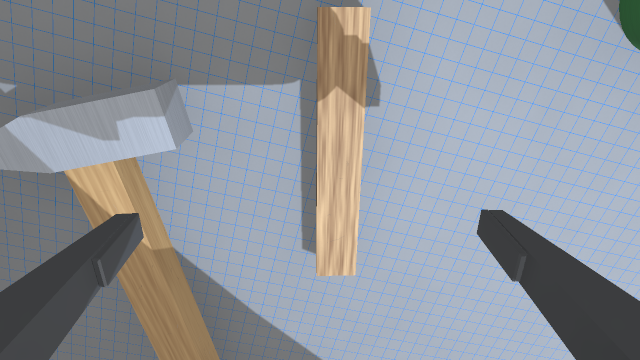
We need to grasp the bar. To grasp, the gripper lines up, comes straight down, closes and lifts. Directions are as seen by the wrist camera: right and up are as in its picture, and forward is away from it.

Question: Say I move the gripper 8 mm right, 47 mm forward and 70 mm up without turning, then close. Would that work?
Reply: Yes.

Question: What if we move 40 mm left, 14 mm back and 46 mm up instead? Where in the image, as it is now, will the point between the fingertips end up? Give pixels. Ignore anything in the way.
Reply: (167, 61)

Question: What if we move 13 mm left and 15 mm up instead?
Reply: (269, 174)

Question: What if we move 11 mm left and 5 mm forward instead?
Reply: (278, 221)

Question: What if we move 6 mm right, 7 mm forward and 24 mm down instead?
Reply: (331, 293)

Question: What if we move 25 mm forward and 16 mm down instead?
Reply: (313, 258)

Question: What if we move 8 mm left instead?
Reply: (287, 222)
